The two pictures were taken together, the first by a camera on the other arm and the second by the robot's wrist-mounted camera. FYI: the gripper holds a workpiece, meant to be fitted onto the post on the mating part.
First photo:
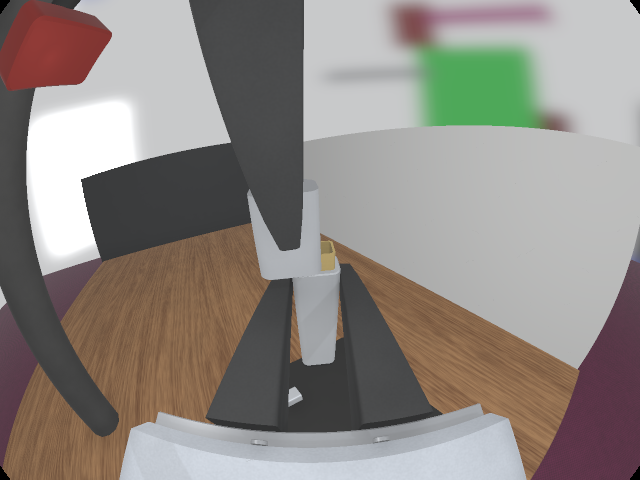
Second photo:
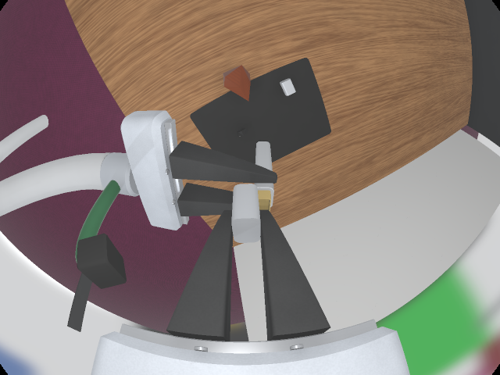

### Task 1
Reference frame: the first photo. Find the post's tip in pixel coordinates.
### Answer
[314, 248]
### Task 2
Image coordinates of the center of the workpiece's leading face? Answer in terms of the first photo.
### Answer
[290, 265]
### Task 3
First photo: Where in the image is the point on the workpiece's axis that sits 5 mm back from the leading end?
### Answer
[289, 255]
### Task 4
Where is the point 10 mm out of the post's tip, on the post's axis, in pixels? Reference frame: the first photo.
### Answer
[314, 229]
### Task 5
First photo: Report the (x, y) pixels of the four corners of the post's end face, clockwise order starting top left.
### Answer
[295, 243], [332, 240], [335, 253], [296, 256]
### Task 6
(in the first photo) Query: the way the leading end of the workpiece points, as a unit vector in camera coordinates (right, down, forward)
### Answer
[0.03, 0.88, 0.48]
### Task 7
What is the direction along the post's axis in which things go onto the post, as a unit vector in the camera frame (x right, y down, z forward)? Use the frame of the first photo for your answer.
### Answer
[0.01, 0.84, 0.54]
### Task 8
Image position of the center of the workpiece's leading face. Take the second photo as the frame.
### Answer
[245, 196]
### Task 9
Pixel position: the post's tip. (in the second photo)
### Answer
[263, 206]
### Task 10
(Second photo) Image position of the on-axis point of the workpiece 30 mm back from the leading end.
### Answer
[246, 227]
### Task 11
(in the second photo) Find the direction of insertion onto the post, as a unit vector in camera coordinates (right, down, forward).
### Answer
[0.05, -0.63, 0.78]
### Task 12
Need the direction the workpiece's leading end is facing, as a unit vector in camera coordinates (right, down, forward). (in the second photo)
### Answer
[-0.03, -0.61, 0.79]
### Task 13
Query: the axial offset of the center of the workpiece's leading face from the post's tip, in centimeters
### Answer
0.17 cm
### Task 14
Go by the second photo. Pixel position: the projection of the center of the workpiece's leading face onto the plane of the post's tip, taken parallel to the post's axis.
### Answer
[246, 195]
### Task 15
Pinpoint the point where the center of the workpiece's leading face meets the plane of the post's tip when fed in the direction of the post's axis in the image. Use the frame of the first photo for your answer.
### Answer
[291, 269]
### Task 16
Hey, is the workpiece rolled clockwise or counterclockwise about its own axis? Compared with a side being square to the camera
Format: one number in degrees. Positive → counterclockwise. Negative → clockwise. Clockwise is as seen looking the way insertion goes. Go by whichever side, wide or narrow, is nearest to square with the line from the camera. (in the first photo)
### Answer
-1
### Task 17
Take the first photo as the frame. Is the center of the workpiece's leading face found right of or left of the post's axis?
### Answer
Left
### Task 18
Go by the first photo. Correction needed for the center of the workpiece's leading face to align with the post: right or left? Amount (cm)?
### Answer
Right, 1.09 cm
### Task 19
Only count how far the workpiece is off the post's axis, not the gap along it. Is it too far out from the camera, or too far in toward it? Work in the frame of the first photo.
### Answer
Too far in toward the camera, 14.1 mm.
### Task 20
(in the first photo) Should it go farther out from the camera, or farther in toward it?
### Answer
Farther out from the camera, 14.1 mm.
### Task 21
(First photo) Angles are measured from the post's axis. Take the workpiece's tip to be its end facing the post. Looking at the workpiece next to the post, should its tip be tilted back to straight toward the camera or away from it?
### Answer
Its tip should be tilted back away from the camera.
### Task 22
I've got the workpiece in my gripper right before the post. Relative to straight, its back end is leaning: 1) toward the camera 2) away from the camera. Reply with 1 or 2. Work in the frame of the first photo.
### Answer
2
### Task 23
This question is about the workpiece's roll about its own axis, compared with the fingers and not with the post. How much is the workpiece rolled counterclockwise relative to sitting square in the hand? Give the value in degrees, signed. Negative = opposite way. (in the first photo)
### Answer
2
